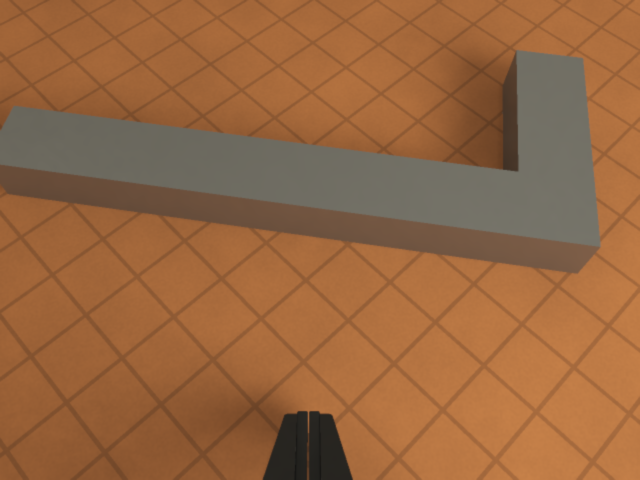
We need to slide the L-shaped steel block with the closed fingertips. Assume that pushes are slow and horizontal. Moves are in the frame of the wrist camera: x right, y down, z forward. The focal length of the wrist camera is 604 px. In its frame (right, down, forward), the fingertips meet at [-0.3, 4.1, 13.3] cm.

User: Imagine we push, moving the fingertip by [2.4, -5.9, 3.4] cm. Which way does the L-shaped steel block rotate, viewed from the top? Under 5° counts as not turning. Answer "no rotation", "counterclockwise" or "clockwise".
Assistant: counterclockwise
